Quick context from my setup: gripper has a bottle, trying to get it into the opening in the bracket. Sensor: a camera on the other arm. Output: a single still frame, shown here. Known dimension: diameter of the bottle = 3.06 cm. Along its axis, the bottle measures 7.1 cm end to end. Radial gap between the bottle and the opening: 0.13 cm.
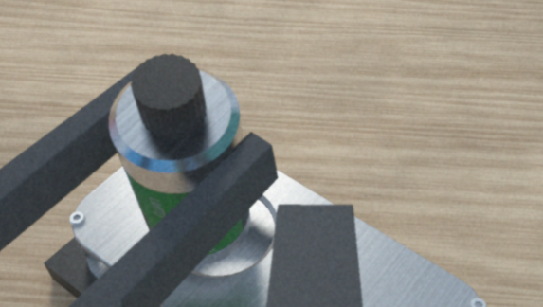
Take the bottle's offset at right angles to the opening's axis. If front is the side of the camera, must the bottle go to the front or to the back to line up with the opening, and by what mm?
To the back, 0.7 mm.
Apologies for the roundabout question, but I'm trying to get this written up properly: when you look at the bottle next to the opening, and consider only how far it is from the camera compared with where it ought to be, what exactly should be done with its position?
Move it farther from the camera
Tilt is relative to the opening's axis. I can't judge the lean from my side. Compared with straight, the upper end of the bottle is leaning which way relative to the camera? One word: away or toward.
toward
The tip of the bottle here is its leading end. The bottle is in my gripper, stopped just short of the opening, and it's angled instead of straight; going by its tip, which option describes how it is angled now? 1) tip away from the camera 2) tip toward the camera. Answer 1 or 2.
1
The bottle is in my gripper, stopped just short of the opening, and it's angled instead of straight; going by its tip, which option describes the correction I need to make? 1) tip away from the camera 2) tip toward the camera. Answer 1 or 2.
2
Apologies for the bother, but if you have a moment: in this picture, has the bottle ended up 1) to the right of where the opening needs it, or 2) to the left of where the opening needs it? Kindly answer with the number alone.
2
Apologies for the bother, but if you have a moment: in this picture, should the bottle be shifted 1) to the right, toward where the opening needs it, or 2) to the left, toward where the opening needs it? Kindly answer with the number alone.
1
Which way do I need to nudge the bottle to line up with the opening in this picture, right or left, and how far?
Right, 5.9 mm
